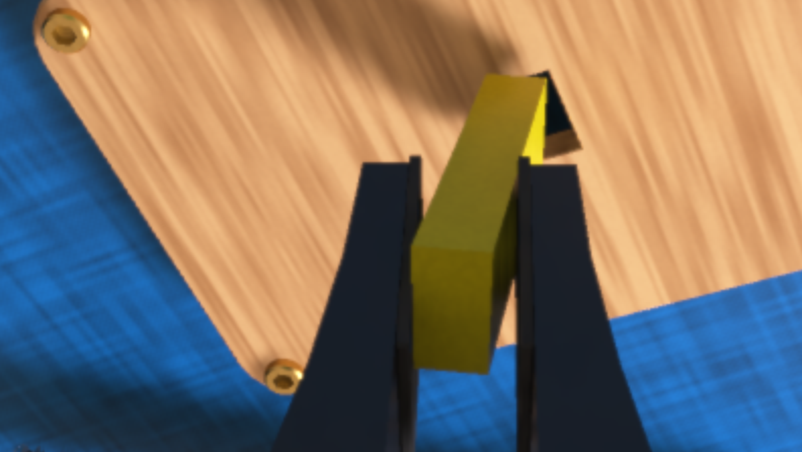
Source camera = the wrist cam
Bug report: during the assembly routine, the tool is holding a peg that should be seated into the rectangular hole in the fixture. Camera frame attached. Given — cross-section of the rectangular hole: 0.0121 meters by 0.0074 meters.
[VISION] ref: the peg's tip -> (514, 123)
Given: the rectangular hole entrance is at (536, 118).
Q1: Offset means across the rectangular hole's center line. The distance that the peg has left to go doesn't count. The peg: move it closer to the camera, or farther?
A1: Farther
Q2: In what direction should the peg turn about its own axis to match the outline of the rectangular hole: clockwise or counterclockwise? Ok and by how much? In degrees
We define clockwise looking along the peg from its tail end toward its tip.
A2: 21.4° counterclockwise
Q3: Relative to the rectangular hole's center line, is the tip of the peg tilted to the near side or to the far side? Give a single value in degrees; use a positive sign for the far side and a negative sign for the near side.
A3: 15.8
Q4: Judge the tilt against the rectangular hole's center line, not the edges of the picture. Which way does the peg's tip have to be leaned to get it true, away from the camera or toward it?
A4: Toward
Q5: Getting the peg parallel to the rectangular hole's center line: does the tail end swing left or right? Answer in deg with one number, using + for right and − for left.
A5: 6.0
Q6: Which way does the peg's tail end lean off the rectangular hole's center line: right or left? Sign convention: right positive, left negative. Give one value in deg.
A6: -6.0
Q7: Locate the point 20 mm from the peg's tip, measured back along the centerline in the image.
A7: (492, 189)
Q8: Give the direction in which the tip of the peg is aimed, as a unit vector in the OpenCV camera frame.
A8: [0.13, -0.30, 0.95]
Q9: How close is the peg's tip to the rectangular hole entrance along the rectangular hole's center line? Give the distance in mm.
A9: 4 mm
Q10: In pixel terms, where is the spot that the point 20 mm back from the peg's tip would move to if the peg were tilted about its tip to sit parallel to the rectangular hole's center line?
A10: (511, 234)
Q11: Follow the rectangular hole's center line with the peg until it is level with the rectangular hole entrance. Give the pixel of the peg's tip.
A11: (514, 102)
